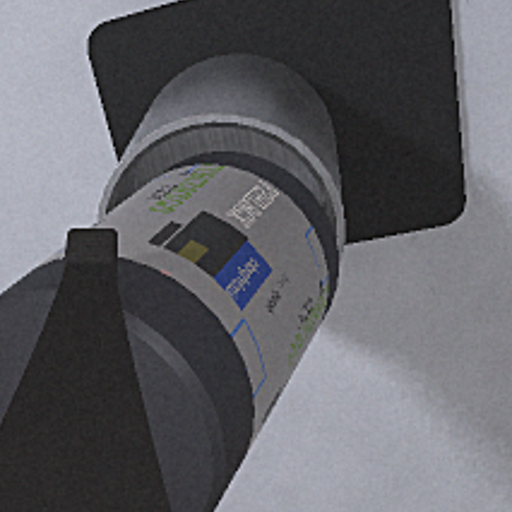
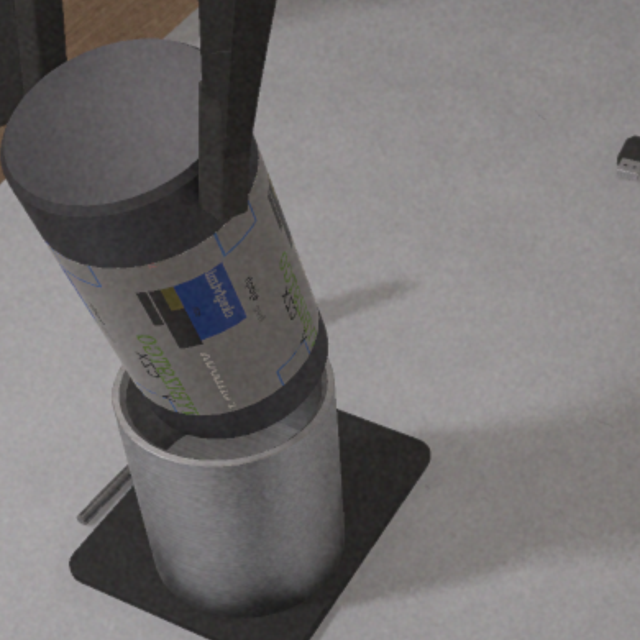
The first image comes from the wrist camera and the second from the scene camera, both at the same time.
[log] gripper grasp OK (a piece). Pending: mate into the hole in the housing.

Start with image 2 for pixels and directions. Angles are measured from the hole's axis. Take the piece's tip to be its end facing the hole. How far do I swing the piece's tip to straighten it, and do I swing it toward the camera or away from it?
8°, toward the camera
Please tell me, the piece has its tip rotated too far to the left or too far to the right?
Too far to the right.
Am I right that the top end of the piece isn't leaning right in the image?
Yes
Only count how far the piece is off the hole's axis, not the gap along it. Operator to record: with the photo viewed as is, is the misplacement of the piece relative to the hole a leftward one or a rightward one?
Rightward
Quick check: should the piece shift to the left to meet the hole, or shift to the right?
It should shift to the left.
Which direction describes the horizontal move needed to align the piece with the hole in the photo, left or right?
Left
